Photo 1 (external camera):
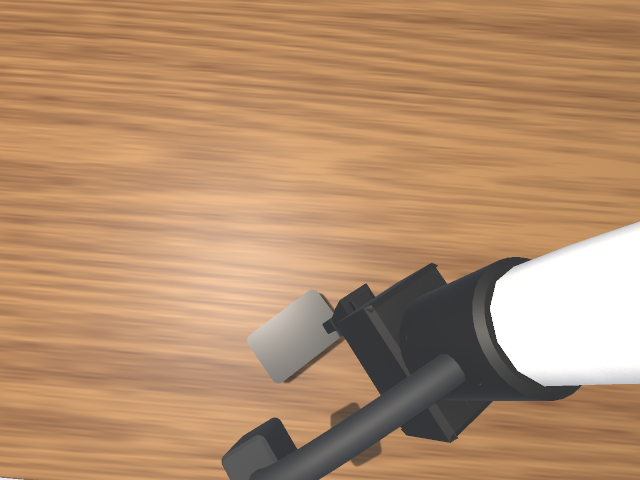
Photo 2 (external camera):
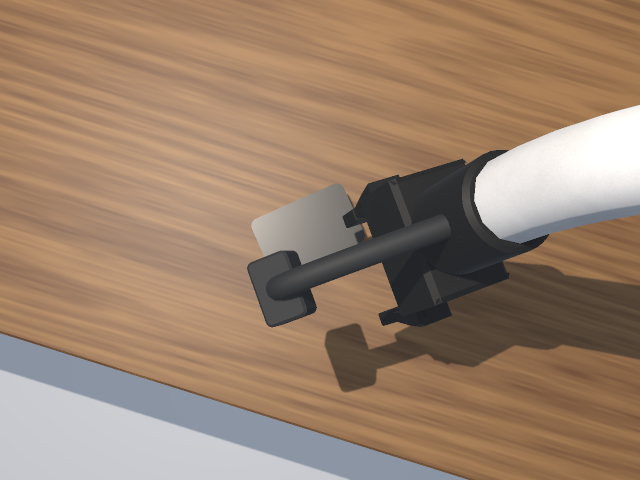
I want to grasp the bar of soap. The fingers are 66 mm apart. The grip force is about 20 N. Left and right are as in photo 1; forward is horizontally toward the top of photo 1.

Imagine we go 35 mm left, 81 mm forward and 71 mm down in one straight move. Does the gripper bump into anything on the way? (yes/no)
yes
